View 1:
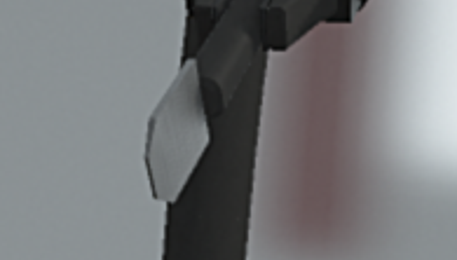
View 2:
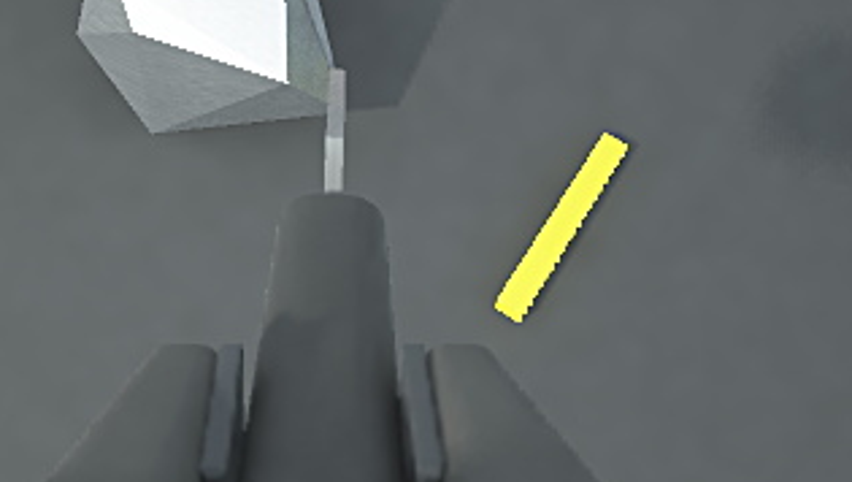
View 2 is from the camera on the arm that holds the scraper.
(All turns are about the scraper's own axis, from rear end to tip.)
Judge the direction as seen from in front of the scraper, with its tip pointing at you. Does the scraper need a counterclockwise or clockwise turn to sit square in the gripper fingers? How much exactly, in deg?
Clockwise, 2°
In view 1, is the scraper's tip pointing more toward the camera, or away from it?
Toward
